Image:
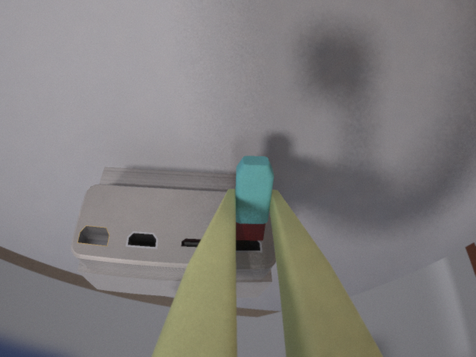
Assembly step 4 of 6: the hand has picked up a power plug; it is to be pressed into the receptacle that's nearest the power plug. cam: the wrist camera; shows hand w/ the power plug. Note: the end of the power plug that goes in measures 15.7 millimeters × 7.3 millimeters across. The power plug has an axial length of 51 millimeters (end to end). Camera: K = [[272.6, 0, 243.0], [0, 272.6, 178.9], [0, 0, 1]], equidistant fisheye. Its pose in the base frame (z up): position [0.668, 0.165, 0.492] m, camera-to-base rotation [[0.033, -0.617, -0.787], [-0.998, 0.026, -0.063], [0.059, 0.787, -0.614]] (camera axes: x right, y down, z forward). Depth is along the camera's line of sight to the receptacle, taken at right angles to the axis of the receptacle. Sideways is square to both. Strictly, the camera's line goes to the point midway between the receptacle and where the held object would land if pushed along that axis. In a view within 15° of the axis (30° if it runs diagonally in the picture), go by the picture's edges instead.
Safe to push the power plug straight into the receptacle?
No. Tilt the power plug's rear end 12 deg right and 14 deg to the near side, pivoting on its tip. Turn it 4 deg counterclockwise, as seen from its rear end. Shift the power plug 3.7 mm to the near side. Then push it straight in.
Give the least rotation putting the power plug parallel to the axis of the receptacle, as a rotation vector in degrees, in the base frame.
[-2, -17, -5]
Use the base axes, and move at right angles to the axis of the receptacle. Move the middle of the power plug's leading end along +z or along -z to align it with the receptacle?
+z
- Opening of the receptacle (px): (246, 244)
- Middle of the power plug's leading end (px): (249, 236)
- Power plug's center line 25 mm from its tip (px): (252, 203)
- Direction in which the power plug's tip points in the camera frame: [-0.05, 0.82, 0.56]
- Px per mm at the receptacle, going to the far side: 1.5
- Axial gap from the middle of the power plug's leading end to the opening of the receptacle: 4.2 mm
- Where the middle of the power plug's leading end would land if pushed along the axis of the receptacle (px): (247, 239)
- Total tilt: 18 deg
